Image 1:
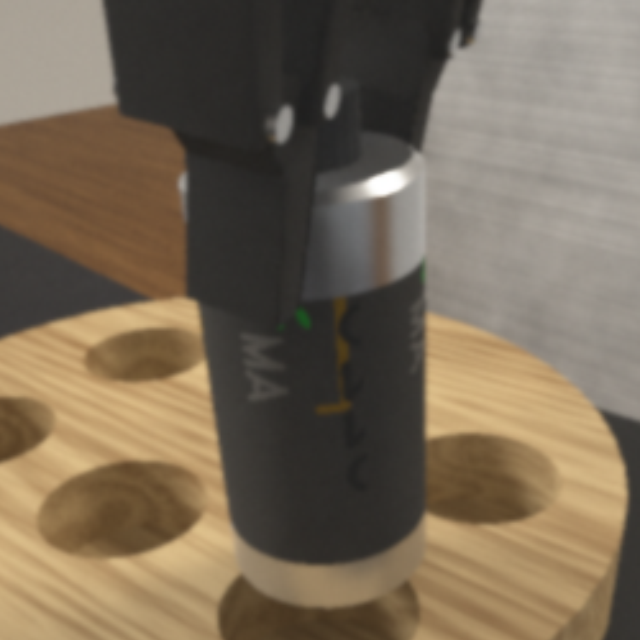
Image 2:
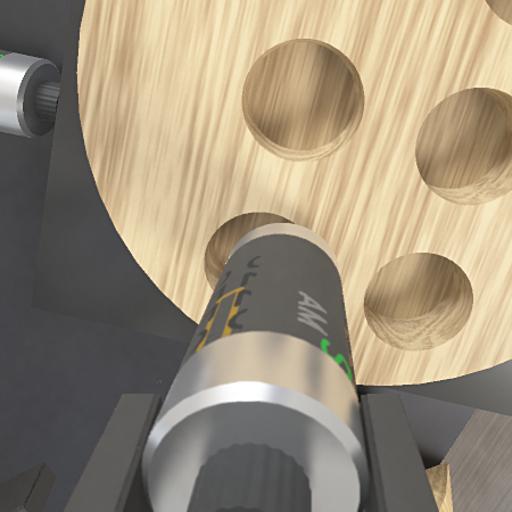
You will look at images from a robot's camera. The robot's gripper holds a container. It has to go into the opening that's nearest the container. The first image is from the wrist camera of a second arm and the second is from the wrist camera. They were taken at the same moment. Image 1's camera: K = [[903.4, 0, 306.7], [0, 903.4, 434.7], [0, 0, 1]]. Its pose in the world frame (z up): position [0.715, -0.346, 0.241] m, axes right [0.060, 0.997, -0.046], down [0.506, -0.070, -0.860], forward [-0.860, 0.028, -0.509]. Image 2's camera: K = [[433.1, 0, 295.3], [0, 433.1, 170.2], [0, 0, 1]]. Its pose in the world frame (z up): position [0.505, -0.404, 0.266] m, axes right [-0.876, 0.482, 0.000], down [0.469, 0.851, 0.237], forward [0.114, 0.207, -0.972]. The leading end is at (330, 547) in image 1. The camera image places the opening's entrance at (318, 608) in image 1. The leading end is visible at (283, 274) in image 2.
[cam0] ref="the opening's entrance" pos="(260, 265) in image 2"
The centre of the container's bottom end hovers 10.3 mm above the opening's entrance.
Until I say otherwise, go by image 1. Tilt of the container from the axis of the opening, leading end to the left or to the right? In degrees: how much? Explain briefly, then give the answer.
Leading end at (330, 547)
50 mm back along its center line: (315, 356)
If it were straight, that would be at (322, 353)
The difference has a component of 6.9 px to the left
At about 4.91 px/mm, that's 6.9 / 4.91 = 1.4 mm
Its tail end leans asin(1.4 / 50) = 2° that way, so its leading end points to the right
Final answer: Right, 2°
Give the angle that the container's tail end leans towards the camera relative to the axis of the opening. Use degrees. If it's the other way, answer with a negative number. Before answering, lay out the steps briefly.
Leading end at (330, 547)
50 mm back along its center line: (315, 356)
If it were straight, that would be at (322, 353)
The difference has a component of 2.7 px nearer to the camera
At about 2.12 px/mm, that's 2.7 / 2.12 = 1.3 mm
Its tail end leans asin(1.3 / 50) = 1° that way, so its leading end points further from the camera
Final answer: 1
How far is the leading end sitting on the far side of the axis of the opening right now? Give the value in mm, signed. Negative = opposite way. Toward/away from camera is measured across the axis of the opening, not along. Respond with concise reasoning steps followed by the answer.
Image 1: leading end at (330, 547), opening at (318, 608)
Image 2: leading end at (283, 274), opening at (260, 265)
Let g be the gap along the axis, d the offset away from image 1's camera, and s the offset to the right in image 1
s ≈ 3.5 mm
In image 1 it looks 13.8 mm out along the axis: 0.75 g + 0.66 d - 0.01 s = 13.8
In image 2 it looks 2.1 mm out along the axis: 0.44 g - 0.53 d + 0.72 s = 2.1
Solving: g = 10.3 mm, d = 9.3 mm
Final answer: 9.3
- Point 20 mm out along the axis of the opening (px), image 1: (314, 539)
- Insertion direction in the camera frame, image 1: [0.05, 0.86, 0.51]
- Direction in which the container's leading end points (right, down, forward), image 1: [0.07, 0.84, 0.53]
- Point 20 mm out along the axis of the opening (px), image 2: (255, 289)
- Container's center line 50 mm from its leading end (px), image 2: (271, 356)
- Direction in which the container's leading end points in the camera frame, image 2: [0.03, -0.22, 0.97]
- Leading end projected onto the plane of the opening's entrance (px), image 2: (283, 263)
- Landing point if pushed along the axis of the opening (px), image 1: (332, 582)
